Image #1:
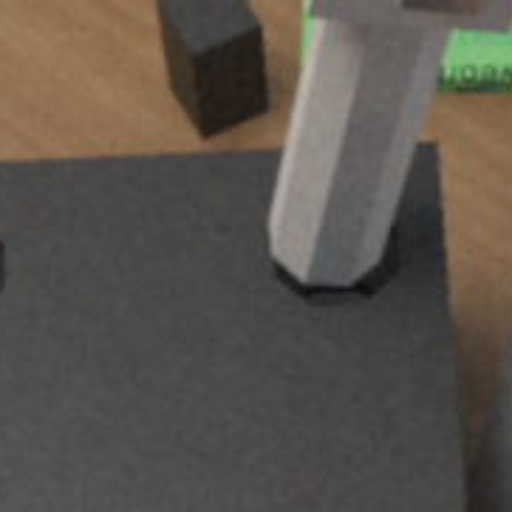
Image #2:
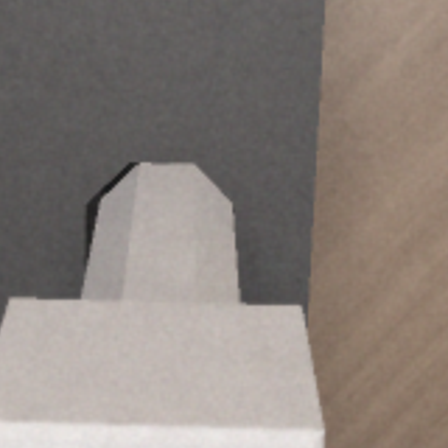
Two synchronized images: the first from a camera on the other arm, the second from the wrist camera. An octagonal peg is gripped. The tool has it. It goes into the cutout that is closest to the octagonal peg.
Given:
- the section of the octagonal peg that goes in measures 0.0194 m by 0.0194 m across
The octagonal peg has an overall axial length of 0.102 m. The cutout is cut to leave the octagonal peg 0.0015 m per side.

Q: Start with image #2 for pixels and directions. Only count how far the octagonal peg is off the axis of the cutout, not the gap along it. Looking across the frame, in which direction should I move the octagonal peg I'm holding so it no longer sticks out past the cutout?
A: To the left.

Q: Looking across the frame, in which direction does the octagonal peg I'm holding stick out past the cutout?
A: To the right.

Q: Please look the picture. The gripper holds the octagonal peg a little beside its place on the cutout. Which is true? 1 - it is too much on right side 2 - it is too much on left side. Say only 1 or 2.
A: 1

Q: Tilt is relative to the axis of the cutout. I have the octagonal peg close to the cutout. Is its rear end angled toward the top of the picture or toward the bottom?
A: Bottom

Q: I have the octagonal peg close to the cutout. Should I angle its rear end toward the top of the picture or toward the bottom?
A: Top

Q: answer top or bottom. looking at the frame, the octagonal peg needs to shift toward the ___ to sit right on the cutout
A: bottom

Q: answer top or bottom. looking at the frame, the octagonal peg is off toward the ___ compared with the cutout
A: top
